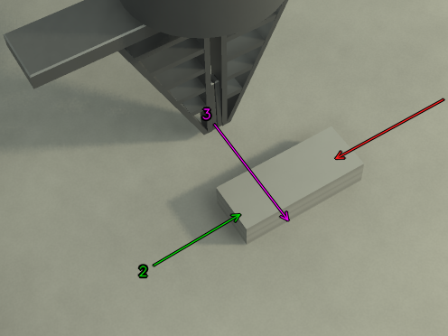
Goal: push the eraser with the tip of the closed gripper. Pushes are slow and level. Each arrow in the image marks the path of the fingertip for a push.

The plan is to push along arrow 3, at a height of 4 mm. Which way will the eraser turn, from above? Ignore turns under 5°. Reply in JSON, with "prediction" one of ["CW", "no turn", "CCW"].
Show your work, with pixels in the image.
The push goes from [214, 124] to [287, 220].
In the image, it goes mostly down.
The center of mass is at [290, 183].
The push's line passes left of the center of mass.
Pushing down, left of the center of mass, turns it counterclockwise.
Answer: {"prediction": "CCW"}
